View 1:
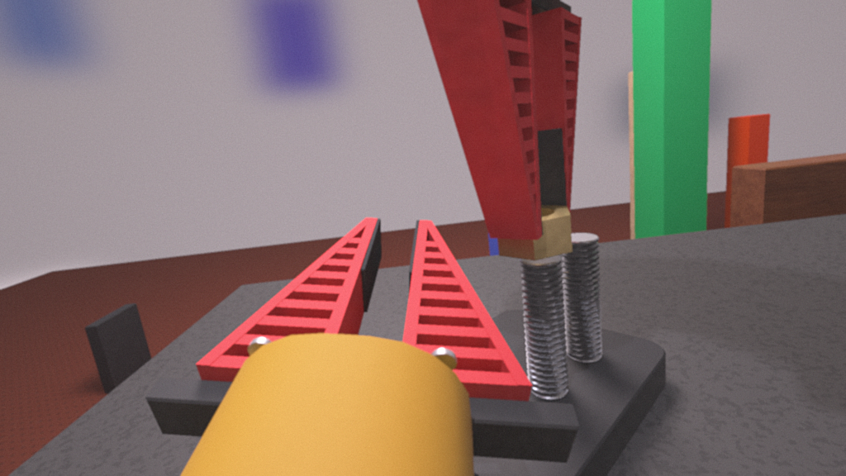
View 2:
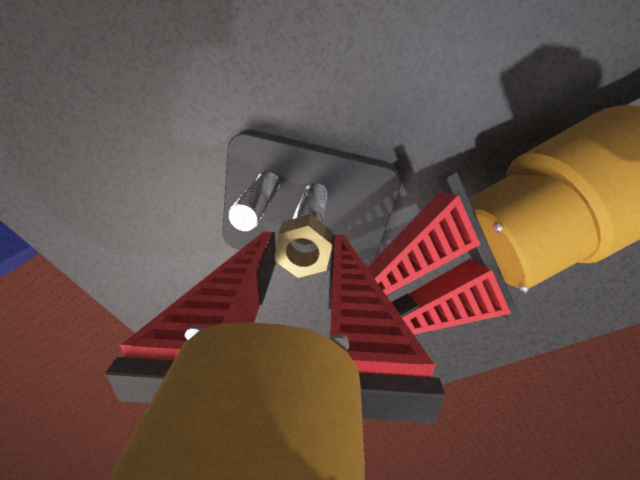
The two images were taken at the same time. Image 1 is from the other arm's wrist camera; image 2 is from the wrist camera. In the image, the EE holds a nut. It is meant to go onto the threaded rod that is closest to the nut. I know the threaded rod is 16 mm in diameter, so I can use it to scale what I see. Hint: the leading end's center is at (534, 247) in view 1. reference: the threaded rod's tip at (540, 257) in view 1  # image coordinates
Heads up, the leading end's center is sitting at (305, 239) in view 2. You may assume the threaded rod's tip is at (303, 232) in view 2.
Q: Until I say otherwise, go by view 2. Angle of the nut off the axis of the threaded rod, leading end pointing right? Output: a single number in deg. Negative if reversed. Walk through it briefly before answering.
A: Leading end at (305, 239)
10 mm back along its center line: (303, 249)
If it were straight, that would be at (302, 249)
The difference has a component of 0.7 px right
At about 2.06 px/mm, that's 0.7 / 2.06 = 0.3 mm
Its tail end leans asin(0.3 / 10) = 2° that way, so its leading end points left
Final answer: -2
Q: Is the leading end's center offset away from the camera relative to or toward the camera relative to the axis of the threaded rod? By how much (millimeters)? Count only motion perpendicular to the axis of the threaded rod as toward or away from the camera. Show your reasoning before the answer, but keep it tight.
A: View 2: leading end at (305, 239), threaded rod at (303, 232)
View 1: leading end at (534, 247), threaded rod at (540, 257)
Let g be the gap along the axis, d the offset away from view 2's camera, and s the offset to the right in view 2
s ≈ 1.8 mm
In view 2 it looks 2.9 mm out along the axis: 0.49 g + 0.87 d - 0.01 s = 2.9
In view 1 it looks 3.8 mm out along the axis: 0.96 g + 0.17 d - 0.24 s = 3.8
Solving: g = 4.2 mm, d = 1.0 mm
Final answer: Away, 1.0 mm
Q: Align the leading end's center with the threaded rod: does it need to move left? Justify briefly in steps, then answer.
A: Leading end at (305, 239), threaded rod at (303, 232)
Gap along the axis ≈ 4.2 mm
Pushed straight on, it lands at (306, 235)
Its miss has a component of 3.5 px right
Scale that way ≈ 1.91 px/mm
Offset = 3.5 / 1.91 = 1.8 mm
Final answer: Yes
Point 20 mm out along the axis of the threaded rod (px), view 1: (537, 206)
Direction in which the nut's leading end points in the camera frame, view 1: [0.14, 0.96, 0.23]
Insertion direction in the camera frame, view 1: [0.12, 0.97, 0.20]
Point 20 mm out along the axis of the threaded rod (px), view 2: (297, 252)
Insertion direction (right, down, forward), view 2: [0.10, -0.49, 0.87]
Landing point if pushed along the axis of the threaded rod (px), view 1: (535, 258)
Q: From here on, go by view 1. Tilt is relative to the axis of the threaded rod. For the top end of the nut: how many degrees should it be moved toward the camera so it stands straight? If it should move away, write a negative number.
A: -2°
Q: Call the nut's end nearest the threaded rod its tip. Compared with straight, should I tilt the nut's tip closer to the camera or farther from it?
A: Closer to the camera.
